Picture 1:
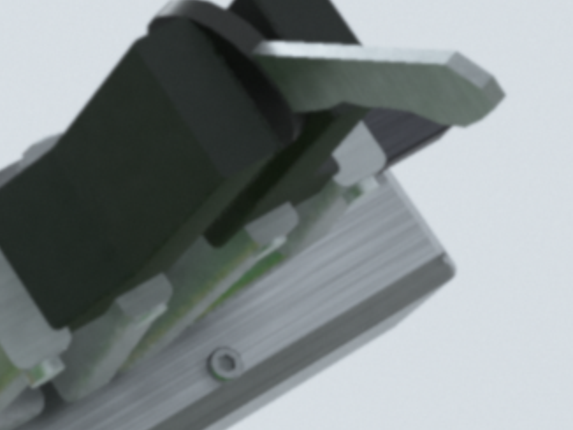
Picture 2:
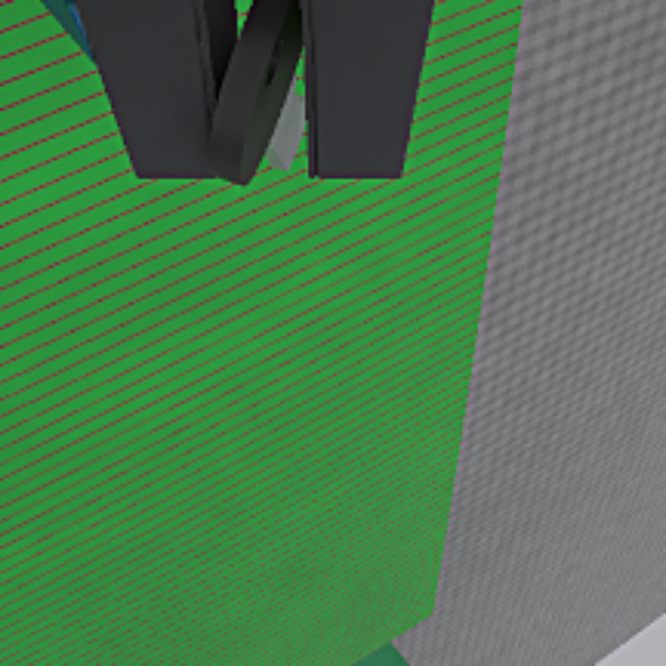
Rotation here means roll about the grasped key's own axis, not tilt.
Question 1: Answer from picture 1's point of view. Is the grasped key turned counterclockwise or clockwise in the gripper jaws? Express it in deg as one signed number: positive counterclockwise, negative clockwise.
18.4
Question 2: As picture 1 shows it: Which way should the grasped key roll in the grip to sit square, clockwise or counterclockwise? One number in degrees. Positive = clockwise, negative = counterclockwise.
18.4
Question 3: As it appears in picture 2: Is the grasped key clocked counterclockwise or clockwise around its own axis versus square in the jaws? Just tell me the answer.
clockwise
